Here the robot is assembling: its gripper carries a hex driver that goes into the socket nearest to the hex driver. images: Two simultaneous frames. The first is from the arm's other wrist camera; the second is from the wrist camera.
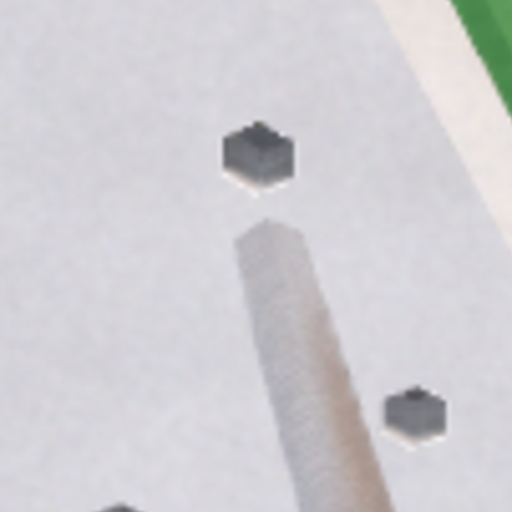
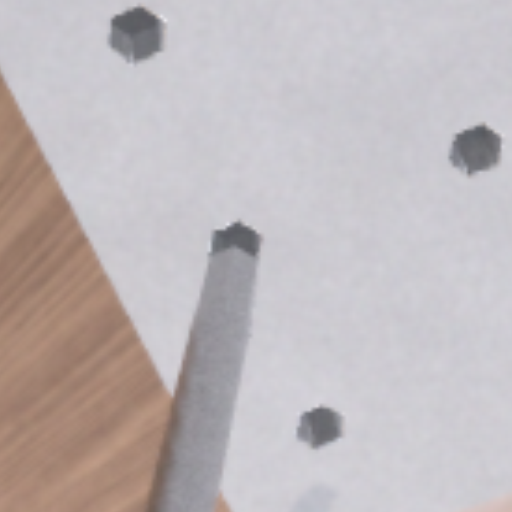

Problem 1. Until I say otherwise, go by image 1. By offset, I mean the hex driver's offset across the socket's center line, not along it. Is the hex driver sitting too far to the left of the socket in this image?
No
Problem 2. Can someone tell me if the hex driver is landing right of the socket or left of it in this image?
It's landing right of it.
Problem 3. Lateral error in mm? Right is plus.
1.6 mm
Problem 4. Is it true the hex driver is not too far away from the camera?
No
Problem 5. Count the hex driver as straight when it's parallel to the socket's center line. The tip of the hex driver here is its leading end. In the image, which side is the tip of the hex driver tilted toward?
Left
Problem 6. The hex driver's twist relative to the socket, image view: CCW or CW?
CCW
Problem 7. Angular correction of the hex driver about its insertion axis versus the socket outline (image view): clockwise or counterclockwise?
clockwise
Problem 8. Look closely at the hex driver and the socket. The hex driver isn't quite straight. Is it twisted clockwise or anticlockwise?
anticlockwise
